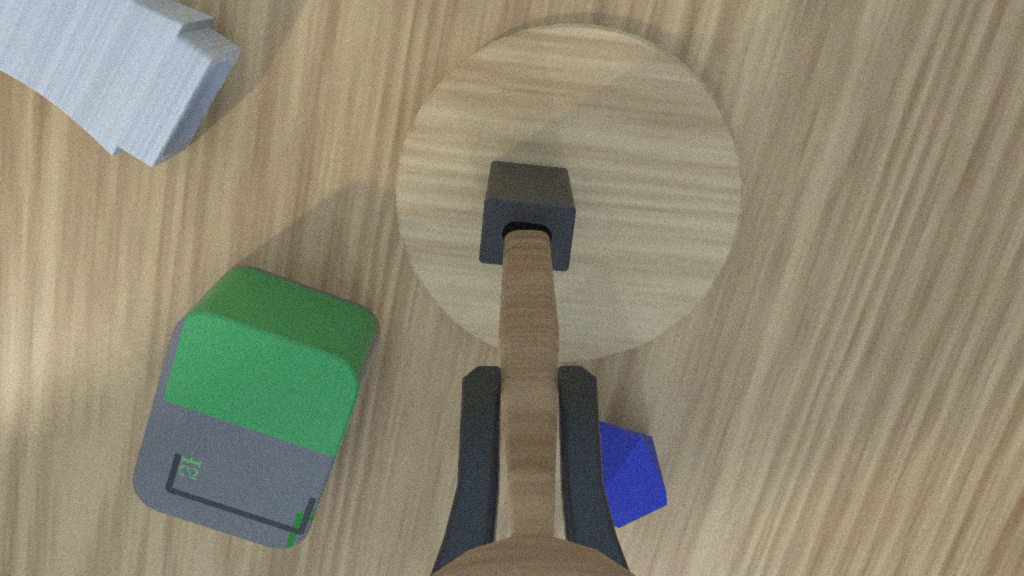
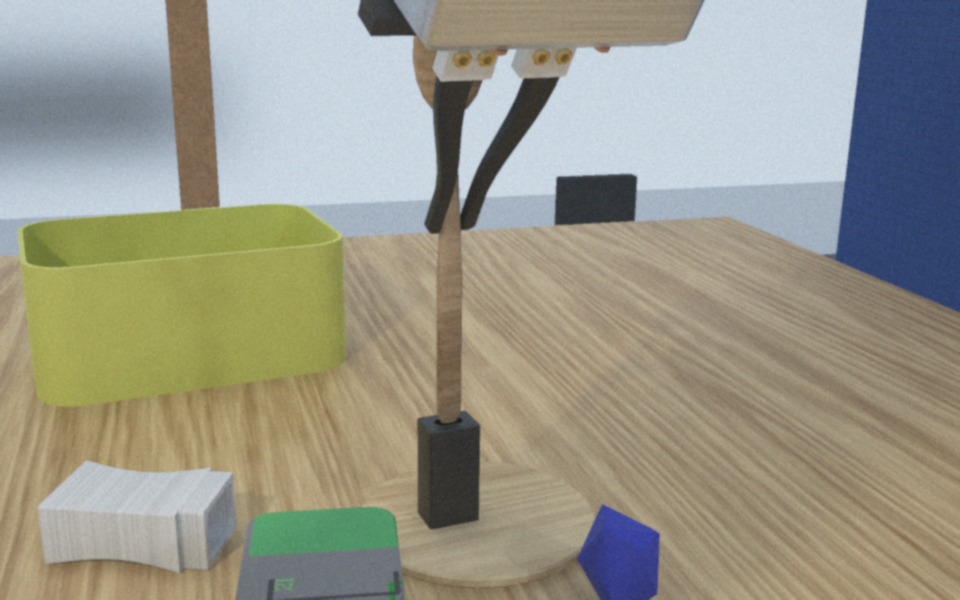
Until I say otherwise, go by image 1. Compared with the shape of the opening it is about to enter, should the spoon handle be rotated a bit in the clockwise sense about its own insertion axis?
Yes
